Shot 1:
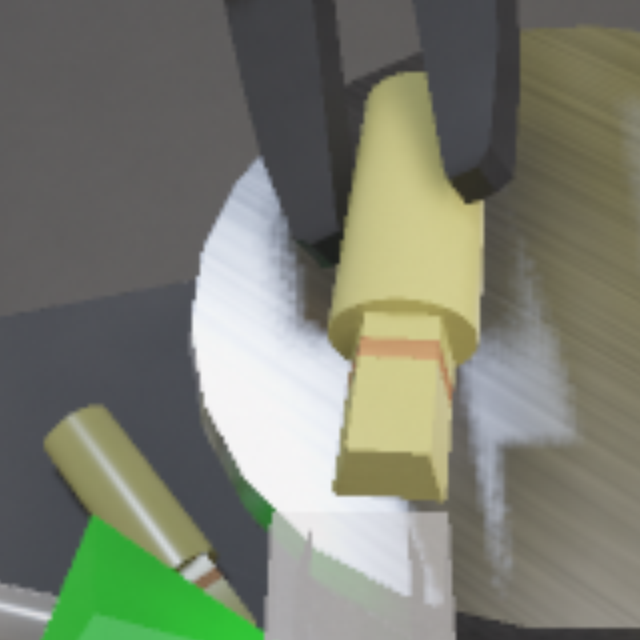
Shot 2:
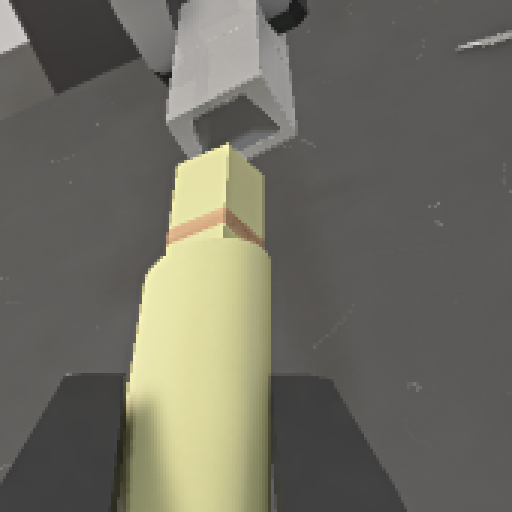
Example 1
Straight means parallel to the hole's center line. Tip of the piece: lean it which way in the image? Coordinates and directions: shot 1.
Right
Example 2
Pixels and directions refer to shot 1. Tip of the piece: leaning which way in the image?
Left
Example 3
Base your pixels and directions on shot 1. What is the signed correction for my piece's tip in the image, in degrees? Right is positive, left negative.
5°
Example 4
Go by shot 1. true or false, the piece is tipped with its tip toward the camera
true
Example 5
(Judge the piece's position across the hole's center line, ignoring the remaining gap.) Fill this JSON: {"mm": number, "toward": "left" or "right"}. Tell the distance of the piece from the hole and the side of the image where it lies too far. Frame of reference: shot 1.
{"mm": 3, "toward": "right"}
